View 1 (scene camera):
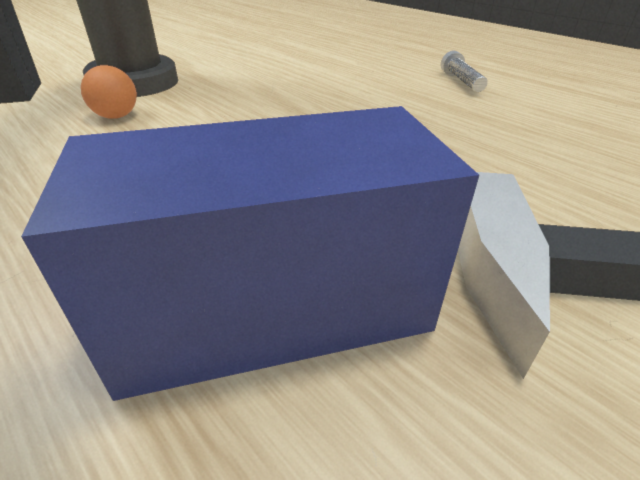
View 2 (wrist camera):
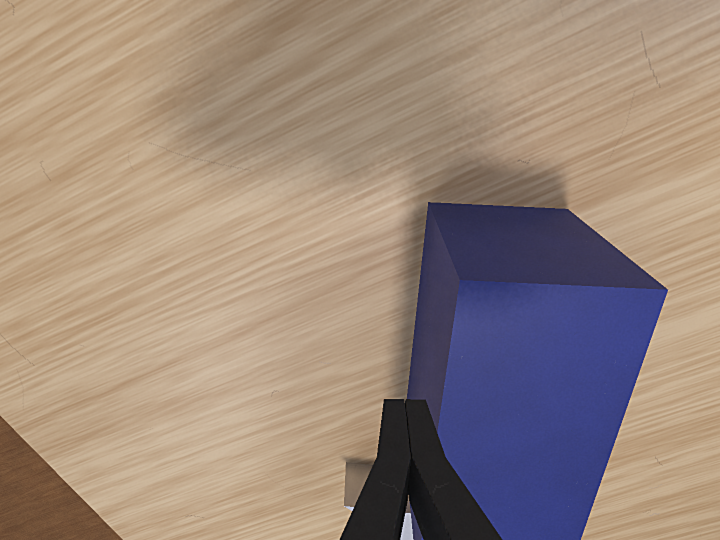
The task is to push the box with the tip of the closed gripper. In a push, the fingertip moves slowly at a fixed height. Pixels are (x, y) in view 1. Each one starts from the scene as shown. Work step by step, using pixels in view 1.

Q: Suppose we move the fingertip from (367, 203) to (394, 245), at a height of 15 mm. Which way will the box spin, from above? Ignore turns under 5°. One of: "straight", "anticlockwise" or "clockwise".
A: Center of mass: (268, 242)
Looking along the push, its line passes 65 mm left of the center of mass.
Pushing on the left turns it clockwise.
Answer: clockwise

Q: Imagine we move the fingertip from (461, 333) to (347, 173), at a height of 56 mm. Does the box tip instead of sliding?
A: Center of mass: (268, 242)
The push is 56 mm up, and the edge of the base is 36 mm past the center of mass.
Tipping takes table friction over about 0.6, and most tables have less.
Answer: No

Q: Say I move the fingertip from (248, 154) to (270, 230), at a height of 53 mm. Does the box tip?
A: Center of mass: (268, 242)
The push is 53 mm up, and the edge of the base is 31 mm past the center of mass.
Tipping takes table friction over about 0.6, and most tables have less.
Answer: No
